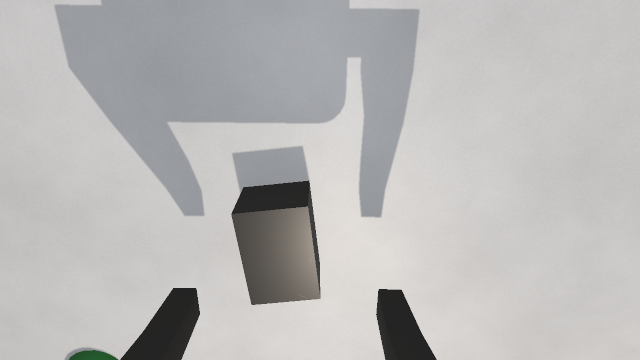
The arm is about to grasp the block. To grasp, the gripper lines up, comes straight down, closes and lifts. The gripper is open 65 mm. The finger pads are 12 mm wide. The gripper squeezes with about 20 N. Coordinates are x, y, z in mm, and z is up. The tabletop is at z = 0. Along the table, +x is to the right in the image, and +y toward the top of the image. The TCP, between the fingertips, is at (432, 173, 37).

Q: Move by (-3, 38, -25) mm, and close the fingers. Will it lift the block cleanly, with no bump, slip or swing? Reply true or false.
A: false

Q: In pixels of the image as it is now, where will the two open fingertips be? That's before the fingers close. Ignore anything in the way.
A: (196, 177) and (364, 179)
